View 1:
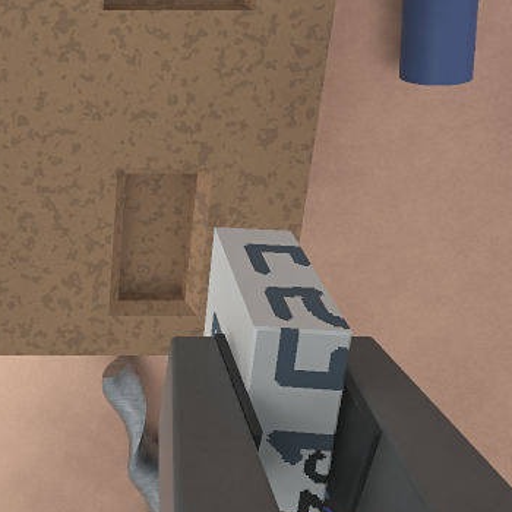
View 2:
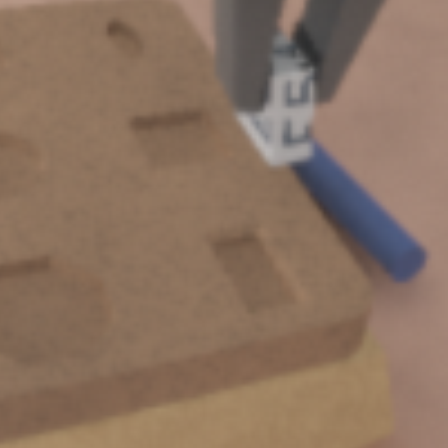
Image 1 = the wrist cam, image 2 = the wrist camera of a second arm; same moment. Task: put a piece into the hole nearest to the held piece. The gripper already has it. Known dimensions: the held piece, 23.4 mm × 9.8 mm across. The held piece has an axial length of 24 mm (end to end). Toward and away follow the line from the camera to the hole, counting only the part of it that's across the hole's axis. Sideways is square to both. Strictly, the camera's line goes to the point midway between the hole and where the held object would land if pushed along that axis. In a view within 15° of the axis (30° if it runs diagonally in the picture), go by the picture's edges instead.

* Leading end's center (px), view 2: (271, 135)
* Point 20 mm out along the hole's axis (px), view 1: (186, 305)
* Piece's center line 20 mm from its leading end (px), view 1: (279, 399)

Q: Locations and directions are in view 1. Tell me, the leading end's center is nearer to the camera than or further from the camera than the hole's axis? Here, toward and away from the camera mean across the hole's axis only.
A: Nearer

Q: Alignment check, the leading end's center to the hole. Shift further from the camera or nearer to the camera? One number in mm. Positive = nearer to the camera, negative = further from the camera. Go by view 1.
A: -6
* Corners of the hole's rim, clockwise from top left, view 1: (128, 177), (200, 177), (187, 306), (119, 306)
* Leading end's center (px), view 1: (243, 305)

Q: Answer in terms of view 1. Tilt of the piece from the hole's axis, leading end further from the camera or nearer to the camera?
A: Further

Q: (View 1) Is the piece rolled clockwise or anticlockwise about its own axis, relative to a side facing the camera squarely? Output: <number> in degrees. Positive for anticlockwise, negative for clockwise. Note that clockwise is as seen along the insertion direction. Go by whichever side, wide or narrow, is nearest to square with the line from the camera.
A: -24
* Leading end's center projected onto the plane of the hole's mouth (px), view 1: (183, 201)

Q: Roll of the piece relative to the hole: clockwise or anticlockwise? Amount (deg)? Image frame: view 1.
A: 0°
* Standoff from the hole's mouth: 33 mm
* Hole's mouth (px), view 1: (158, 244)
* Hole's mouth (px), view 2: (254, 265)

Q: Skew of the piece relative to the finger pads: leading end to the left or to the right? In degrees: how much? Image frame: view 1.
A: Right, 7°

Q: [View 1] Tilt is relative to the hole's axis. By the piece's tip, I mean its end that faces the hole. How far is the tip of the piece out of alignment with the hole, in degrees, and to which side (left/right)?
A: 5 degrees, right

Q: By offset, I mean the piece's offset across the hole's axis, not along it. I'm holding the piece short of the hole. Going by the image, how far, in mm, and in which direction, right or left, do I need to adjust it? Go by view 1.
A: 7 mm, left

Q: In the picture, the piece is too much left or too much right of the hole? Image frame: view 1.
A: Too much right
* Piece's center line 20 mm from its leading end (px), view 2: (272, 63)
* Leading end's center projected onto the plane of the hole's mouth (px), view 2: (255, 240)

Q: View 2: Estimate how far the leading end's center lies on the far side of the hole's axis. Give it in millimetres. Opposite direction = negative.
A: 9
